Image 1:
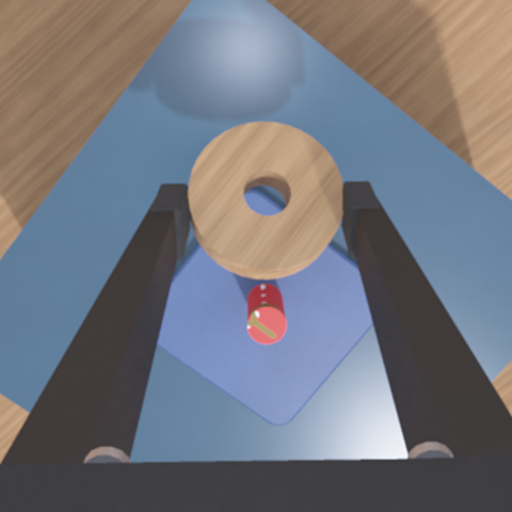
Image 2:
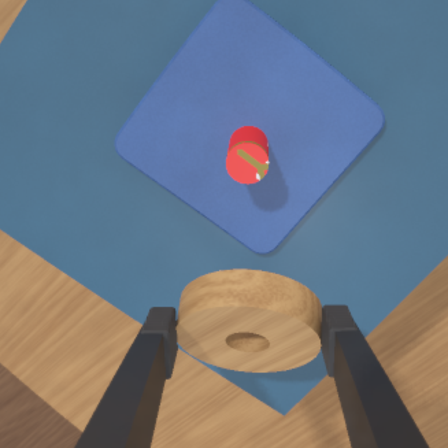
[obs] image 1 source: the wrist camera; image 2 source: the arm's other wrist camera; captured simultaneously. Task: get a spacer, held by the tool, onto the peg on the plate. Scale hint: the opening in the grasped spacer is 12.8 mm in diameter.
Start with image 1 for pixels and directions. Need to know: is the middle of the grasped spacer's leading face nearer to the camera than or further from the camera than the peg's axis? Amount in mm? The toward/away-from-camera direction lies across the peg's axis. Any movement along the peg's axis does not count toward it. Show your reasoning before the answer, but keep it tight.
Image 1: leading end at (263, 206), peg at (266, 325)
Image 2: leading end at (251, 307), peg at (247, 163)
Let g be the gap along the axis, d the offset away from image 1's camera, and s the offset to the right in image 1
s ≈ 1.9 mm
In image 1 it looks -33.1 mm out along the axis: 0.39 g + 0.92 d - 0.01 s = -33.1
In image 2 it looks 41.9 mm out along the axis: 0.29 g - 0.95 d + 0.14 s = 41.9
Solving: g = 10.8 mm, d = -40.5 mm
Answer: 40.5 mm nearer

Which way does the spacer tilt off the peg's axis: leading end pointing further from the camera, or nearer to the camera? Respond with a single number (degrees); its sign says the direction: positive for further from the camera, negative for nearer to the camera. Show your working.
Leading end at (263, 206)
10 mm back along its center line: (266, 194)
If it were straight, that would be at (264, 214)
The difference has a component of 18.4 px nearer to the camera
At about 3.61 px/mm, that's 18.4 / 3.61 = 5.1 mm
Its tail end leans asin(5.1 / 10) = 31° that way, so its leading end points further from the camera
Answer: 31

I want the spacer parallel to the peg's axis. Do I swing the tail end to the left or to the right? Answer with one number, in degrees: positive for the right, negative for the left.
-7

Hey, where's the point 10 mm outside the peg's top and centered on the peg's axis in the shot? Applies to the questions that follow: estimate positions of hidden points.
(267, 339)

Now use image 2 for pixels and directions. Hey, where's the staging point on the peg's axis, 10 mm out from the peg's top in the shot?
(246, 174)

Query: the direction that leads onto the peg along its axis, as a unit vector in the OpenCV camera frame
[0.01, -0.49, 0.87]

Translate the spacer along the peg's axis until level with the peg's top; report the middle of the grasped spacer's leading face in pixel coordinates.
(251, 290)

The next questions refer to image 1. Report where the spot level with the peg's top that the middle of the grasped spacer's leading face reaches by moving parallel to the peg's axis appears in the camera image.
(262, 198)

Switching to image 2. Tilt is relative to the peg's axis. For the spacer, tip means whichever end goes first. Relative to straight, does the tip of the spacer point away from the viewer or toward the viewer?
toward

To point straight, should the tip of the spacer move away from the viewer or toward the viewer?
away
